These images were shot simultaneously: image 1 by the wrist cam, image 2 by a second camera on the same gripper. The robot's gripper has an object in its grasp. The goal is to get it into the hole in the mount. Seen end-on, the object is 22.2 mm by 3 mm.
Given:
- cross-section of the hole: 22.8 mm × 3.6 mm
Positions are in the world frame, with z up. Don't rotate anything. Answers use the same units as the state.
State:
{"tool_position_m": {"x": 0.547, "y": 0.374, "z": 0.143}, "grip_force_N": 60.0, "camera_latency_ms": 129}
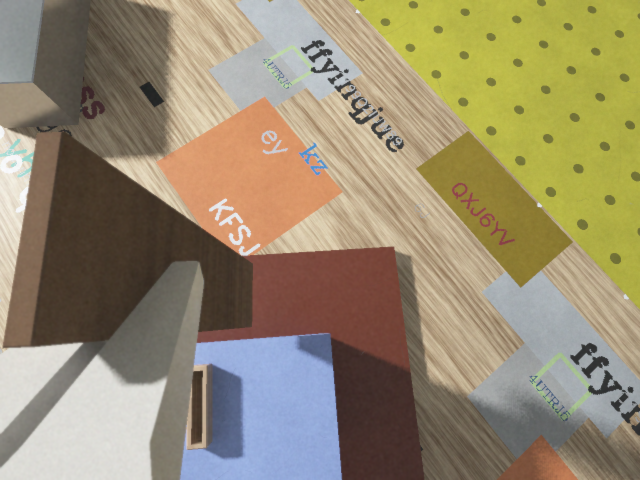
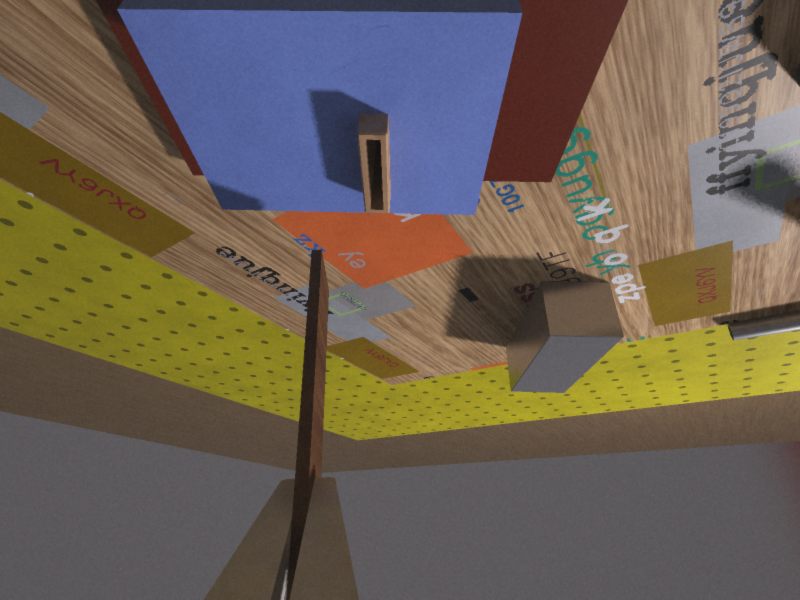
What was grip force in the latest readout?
60.0 N
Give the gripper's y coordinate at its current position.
0.374
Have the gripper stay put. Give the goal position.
{"x": 0.547, "y": 0.374, "z": 0.143}
